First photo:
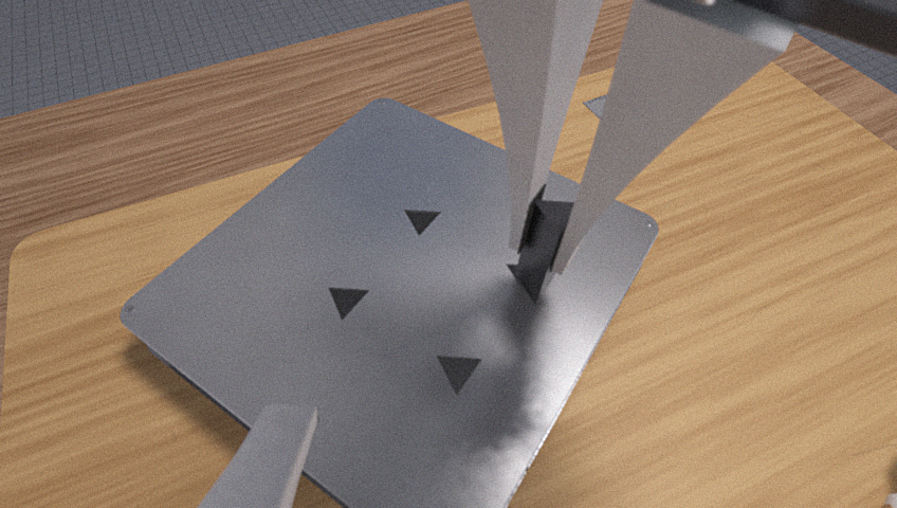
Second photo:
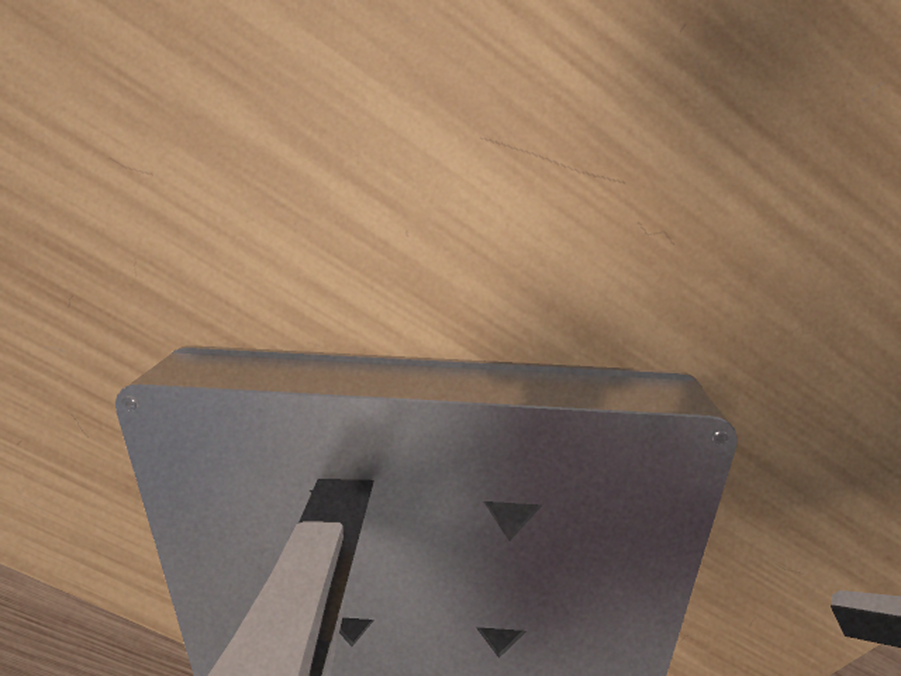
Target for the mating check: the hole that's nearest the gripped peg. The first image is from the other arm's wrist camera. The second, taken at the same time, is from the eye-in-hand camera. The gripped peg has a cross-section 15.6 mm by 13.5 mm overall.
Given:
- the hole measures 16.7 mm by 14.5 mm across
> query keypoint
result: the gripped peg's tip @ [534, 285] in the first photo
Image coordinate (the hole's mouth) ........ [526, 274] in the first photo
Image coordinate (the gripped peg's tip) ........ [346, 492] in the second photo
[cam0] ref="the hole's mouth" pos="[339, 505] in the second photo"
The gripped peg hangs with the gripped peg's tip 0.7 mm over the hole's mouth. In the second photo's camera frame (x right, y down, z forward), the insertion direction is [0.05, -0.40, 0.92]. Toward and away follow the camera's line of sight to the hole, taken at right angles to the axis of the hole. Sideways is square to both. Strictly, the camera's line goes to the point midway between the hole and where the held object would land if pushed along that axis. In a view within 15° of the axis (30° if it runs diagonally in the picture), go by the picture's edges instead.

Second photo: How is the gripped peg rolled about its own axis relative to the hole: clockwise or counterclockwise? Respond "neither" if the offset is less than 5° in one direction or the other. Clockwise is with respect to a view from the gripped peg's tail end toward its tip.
neither

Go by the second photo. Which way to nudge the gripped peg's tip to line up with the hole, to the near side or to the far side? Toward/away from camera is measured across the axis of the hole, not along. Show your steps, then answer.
The second photo: tip at [346, 492], hole at [339, 505]
The first photo: tip at [534, 285], hole at [526, 274]
Let g be the gap along the axis, d the offset away from the second photo's camera, and s the offset to the right in the second photo
s ≈ 0.8 mm
In the second photo it looks -3.7 mm out along the axis: 0.71 g + 0.7 d = -3.7
In the first photo it looks 4.2 mm across the axis (right is positive): -0.78 d - 0.63 s = 4.2
Solving: g = 0.7 mm, d = -6.0 mm
Answer: Far side

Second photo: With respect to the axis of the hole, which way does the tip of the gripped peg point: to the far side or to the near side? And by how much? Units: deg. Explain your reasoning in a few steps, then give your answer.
Tip at [346, 492]
10 mm back along its center line: [338, 518]
If it were straight, that would be at [336, 519]
The difference has a component of 1.8 px to the near side
At about 2.87 px/mm, that's 1.8 / 2.87 = 0.6 mm
Its tail end leans asin(0.6 / 10) = 3° that way, so its tip points to the far side
Answer: Far side, 3°
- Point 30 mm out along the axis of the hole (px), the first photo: [536, 227]
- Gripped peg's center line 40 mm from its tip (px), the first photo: [553, 225]
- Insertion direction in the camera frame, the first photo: [-0.01, 0.60, 0.80]
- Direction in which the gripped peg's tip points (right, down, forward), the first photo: [-0.02, 0.54, 0.84]
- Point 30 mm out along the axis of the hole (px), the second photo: [301, 599]
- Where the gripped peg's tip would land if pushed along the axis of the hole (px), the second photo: [347, 490]
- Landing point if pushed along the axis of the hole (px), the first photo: [534, 286]
